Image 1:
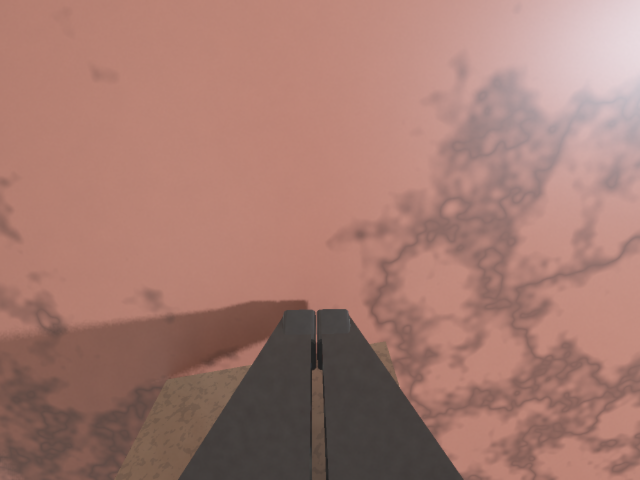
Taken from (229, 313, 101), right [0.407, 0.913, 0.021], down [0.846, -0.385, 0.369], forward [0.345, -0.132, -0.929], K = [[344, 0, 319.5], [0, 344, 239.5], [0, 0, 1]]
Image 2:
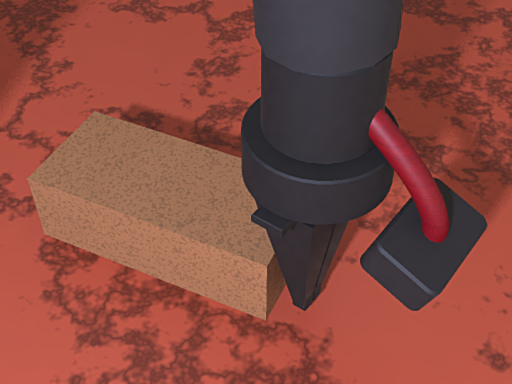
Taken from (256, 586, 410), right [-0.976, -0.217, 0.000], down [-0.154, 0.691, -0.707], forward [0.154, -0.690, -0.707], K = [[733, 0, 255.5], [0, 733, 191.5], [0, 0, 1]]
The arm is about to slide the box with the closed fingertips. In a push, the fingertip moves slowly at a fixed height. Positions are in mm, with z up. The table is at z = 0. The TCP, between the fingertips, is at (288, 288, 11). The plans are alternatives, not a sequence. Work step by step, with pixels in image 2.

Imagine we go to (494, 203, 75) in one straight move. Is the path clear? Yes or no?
Path of the gripper's tip: (306, 298) to (52, 103)
Height above the table: 11 mm to 75 mm
After 7 mm, a finger hits the box at (270, 259).
Answer: No

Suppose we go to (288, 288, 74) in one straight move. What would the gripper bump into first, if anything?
Path of the gripper's tip: (306, 298) to (311, 236)
Height above the table: 11 mm to 74 mm
Nothing is in the way.
Answer: Nothing

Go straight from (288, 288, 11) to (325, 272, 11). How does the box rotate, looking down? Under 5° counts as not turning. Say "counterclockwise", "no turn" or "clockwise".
Center of mass: (174, 209)
Path: (306, 298) to (258, 270)
Looking along the push, its line passes 1 mm right of the center of mass.
That leaves almost no lever to turn it.
Answer: no turn

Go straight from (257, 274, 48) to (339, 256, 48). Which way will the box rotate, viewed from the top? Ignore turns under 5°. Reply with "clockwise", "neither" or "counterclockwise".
Center of mass: (174, 209)
Path: (360, 254) to (242, 213)
Looking along the push, its line passes 1 mm right of the center of mass.
That leaves almost no lever to turn it.
Answer: neither

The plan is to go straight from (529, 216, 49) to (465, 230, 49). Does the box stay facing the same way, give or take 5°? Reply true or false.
Center of mass: (174, 209)
Path: (9, 135) to (82, 160)
Looking along the push, its line passes 2 mm right of the center of mass.
That leaves almost no lever to turn it.
Answer: true
